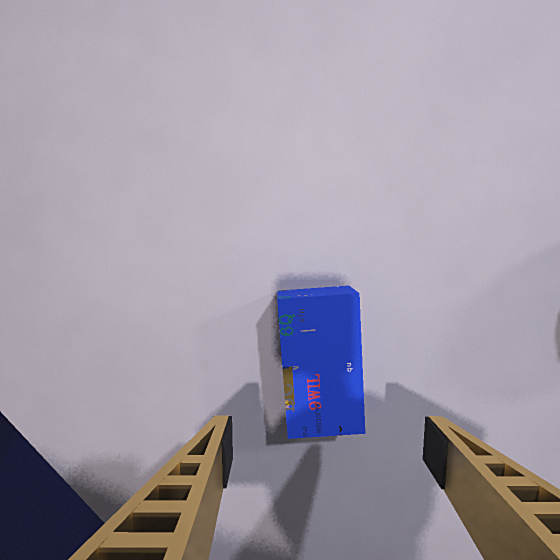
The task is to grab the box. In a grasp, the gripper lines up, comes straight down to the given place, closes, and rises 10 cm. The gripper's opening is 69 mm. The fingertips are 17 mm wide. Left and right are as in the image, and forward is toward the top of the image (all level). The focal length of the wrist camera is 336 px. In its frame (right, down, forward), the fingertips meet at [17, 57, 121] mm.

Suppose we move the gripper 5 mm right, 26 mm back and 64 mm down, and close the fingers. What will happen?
It's held firmly, and lifts cleanly.
